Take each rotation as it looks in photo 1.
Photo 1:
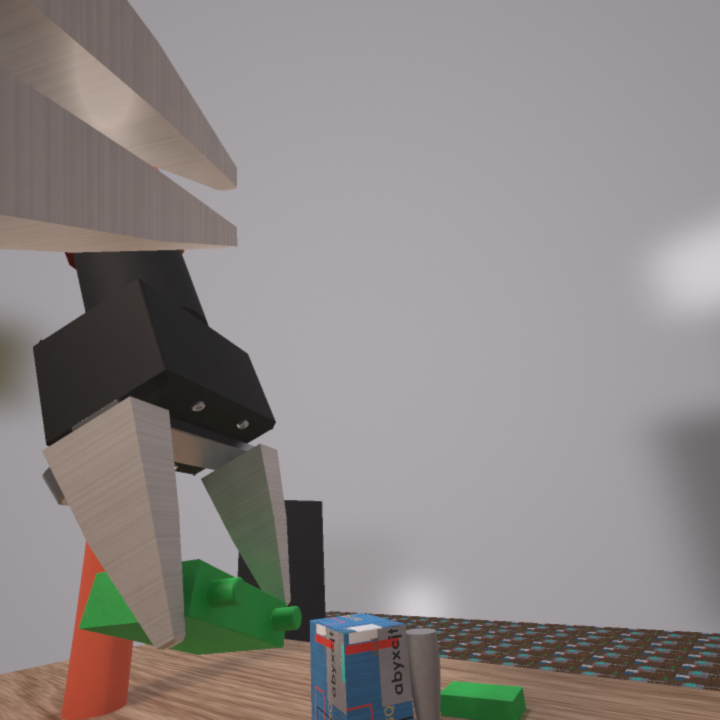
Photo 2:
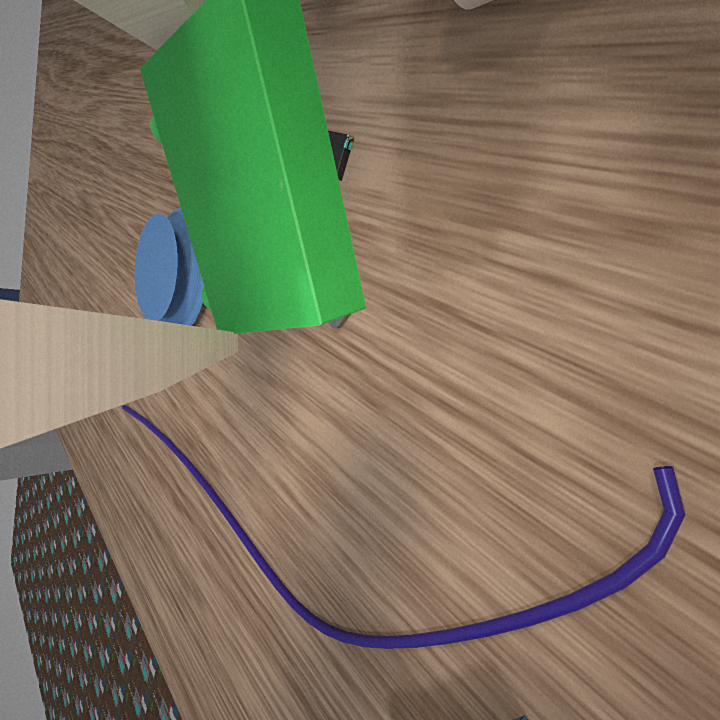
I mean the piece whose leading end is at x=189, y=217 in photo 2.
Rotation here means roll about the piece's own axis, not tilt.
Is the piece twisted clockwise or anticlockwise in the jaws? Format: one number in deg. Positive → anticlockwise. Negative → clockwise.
-18
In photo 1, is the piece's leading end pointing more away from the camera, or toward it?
Toward
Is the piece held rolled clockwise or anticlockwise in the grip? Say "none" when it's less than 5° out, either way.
Clockwise
